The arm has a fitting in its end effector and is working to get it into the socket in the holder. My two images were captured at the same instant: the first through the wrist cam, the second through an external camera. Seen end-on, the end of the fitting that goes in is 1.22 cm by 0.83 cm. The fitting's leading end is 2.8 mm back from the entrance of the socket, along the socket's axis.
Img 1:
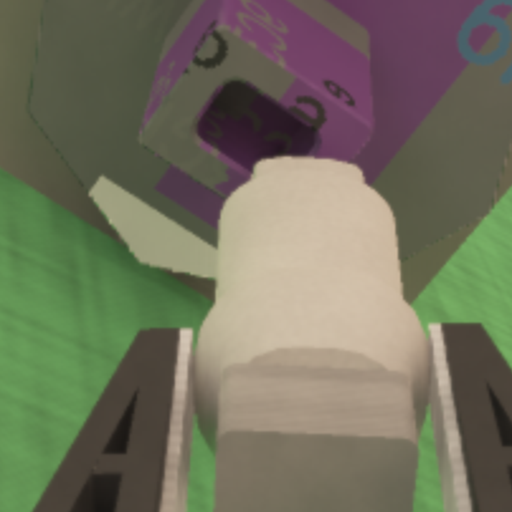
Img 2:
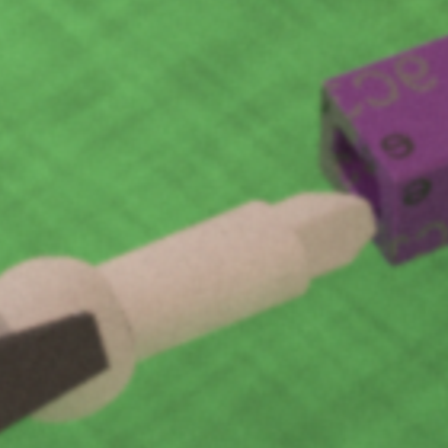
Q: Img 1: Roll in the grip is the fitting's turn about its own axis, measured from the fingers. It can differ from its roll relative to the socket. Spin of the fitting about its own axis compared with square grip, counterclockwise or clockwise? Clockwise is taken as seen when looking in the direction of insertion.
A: clockwise

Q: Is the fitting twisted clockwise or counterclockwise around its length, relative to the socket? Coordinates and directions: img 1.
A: counterclockwise

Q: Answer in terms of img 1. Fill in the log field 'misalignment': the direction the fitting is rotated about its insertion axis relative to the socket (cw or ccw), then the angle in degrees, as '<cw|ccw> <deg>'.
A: ccw 32

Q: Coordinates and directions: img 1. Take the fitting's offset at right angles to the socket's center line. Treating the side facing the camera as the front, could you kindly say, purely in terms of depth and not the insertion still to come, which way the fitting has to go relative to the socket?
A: Toward the front

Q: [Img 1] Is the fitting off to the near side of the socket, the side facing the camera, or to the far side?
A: far

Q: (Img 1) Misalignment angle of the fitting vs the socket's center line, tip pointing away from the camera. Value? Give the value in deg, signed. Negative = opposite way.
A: -1

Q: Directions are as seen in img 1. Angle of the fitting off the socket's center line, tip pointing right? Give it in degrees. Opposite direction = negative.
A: -1

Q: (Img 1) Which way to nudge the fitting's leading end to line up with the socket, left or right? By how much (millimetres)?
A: left, 6.1 mm
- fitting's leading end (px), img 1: (306, 176)
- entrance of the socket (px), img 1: (255, 135)
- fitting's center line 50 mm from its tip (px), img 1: (312, 401)
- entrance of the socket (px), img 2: (356, 174)
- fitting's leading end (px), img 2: (361, 213)
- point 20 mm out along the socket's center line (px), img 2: (225, 224)
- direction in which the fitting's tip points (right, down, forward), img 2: [0.85, -0.28, 0.44]
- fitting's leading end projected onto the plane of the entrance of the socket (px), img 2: (380, 206)
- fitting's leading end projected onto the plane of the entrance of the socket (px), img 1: (306, 166)

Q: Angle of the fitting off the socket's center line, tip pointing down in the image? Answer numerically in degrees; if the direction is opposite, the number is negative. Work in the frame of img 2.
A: -1
